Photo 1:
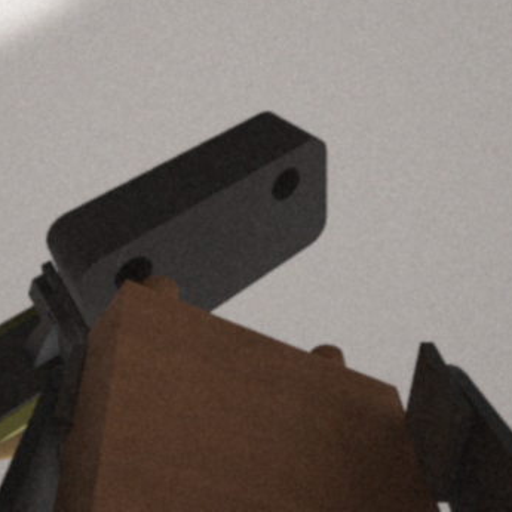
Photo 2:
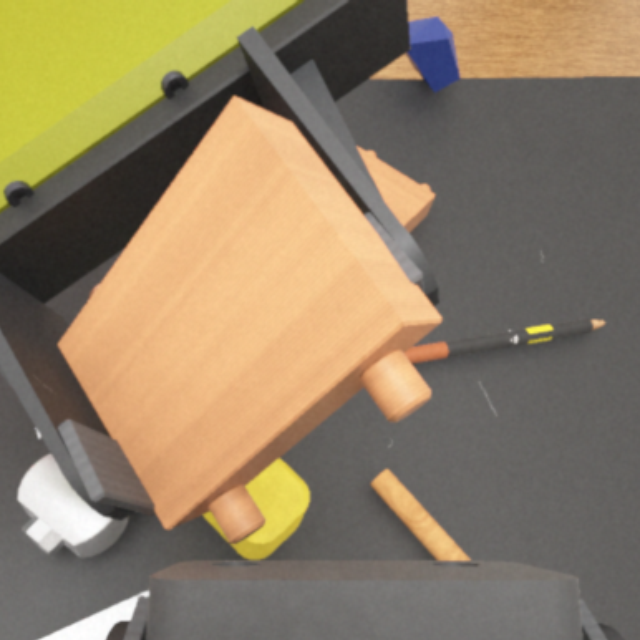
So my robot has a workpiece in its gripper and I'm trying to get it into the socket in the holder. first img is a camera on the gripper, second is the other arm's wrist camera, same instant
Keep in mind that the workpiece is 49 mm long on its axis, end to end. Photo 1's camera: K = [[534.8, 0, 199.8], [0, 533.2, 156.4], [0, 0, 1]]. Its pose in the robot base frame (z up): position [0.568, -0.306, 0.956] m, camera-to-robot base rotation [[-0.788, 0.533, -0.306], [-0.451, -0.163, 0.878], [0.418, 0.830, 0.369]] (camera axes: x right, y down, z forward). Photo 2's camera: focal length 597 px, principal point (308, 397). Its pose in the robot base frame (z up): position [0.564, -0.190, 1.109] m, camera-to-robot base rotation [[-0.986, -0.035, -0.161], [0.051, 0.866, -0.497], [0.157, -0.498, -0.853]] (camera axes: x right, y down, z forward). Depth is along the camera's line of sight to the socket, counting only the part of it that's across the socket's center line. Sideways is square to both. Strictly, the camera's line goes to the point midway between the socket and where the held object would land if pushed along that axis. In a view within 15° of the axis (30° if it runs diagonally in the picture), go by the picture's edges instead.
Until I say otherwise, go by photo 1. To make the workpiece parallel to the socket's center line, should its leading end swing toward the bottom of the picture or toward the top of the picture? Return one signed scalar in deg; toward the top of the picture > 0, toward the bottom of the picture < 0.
-28
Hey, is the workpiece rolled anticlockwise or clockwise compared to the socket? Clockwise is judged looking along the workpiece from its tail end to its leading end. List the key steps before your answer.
Across its leading end, its midline runs from (141, 280) to (338, 359)
Matched to the socket, that would run from (132, 335) to (363, 308)
So it's rolled about 39° clockwise
So: clockwise
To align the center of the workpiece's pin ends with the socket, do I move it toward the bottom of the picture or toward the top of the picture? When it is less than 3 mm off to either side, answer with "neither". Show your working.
Leading end at (245, 322), socket at (215, 226)
Gap along the axis ≈ 13.9 mm
Pushed straight in, it lands at (204, 279)
Its miss has a component of 45.9 px toward the bottom of the picture
Scale that way ≈ 4.91 px/mm
Offset = 45.9 / 4.91 = 9.3 mm
So: up
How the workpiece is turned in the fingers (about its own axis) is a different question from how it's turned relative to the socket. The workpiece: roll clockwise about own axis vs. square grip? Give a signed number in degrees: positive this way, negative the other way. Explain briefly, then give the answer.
Across its leading end, its midline runs from (141, 280) to (338, 359)
Square in the fingers, that would run from (129, 322) to (361, 322)
So it's rolled about 30° clockwise
So: +30
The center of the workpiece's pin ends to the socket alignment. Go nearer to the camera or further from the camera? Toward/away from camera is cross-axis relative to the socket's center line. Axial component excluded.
nearer
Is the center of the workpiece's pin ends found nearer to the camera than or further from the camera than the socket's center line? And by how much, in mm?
9.5 mm further
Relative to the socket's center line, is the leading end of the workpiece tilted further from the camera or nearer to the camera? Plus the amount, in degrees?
19° further
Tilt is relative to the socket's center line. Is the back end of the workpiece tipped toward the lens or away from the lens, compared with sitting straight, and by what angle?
Toward the lens, 19°
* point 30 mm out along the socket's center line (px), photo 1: (324, 323)
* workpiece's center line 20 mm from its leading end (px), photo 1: (256, 421)
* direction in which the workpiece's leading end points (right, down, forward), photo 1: [-0.01, -0.53, 0.85]
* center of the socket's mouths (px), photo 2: (346, 564)
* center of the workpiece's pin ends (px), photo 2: (322, 478)
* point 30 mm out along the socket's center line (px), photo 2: (345, 392)
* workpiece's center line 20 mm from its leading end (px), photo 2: (254, 375)
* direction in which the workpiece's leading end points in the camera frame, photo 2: [0.55, 0.81, -0.21]
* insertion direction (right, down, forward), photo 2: [0.00, 0.98, -0.19]
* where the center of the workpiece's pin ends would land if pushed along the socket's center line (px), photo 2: (322, 571)
